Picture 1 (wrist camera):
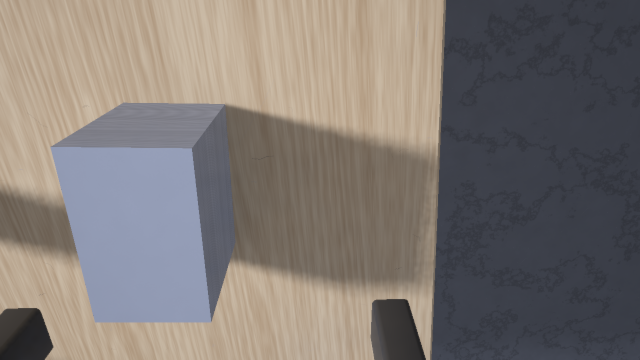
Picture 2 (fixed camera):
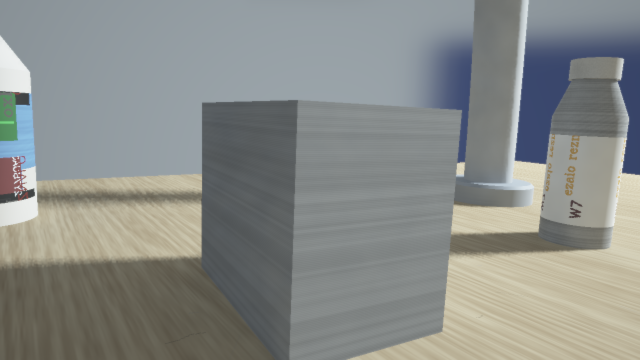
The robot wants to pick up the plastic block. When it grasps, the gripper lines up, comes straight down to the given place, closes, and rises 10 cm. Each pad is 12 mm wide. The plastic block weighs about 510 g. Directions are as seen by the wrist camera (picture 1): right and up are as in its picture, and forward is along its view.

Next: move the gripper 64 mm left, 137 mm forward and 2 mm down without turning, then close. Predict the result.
It's held firmly, and lifts cleanly.

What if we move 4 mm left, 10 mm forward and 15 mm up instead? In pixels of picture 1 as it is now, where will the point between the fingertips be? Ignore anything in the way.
(204, 261)

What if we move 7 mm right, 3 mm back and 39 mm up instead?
(232, 182)

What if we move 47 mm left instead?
(41, 324)

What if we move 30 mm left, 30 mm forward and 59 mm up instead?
(146, 125)

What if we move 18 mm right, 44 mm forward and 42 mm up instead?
(287, 173)

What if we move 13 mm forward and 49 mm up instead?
(221, 150)

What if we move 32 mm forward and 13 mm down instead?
(233, 330)
